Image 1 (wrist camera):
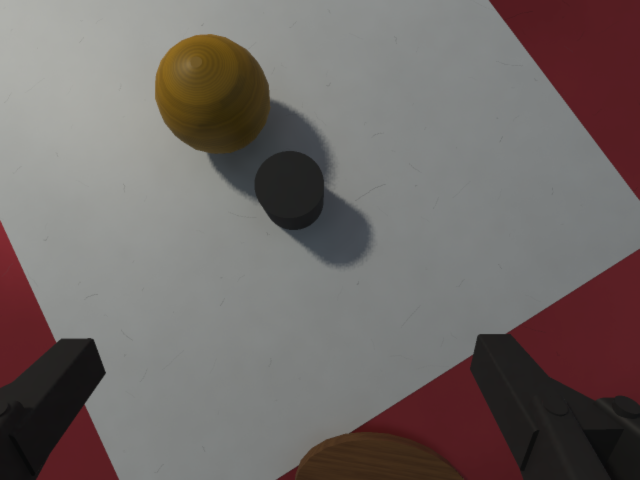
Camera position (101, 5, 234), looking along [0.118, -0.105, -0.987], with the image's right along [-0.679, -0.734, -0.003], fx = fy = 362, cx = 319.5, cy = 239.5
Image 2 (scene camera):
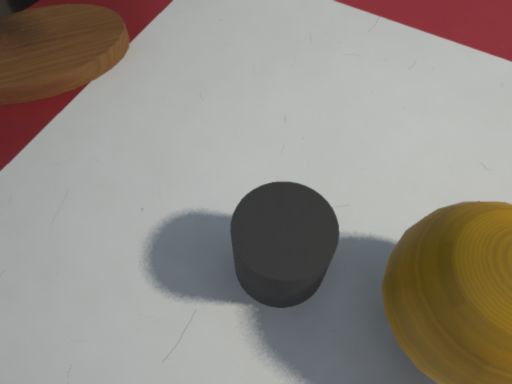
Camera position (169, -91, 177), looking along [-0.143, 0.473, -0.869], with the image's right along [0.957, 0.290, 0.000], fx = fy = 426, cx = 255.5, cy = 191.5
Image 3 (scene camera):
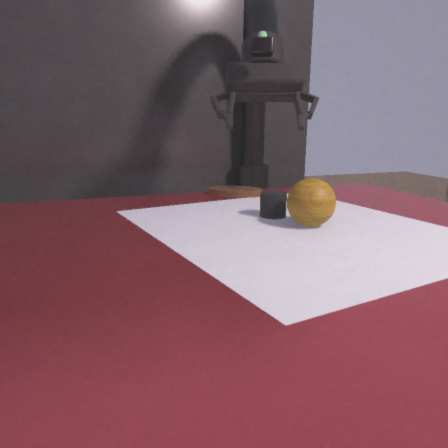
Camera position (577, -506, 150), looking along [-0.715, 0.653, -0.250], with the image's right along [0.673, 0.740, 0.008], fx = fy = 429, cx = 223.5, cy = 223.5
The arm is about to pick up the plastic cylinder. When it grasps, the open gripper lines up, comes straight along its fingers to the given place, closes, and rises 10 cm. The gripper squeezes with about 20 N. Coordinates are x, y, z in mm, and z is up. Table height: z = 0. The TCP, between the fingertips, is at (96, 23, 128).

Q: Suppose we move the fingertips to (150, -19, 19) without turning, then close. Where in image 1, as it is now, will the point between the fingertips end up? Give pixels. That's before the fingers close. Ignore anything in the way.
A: (293, 211)

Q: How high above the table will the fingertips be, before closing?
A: 19 mm

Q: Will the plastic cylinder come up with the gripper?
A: Yes.

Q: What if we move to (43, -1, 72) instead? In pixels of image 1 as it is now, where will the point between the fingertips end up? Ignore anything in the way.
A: (422, 389)

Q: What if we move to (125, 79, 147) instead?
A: (5, 441)
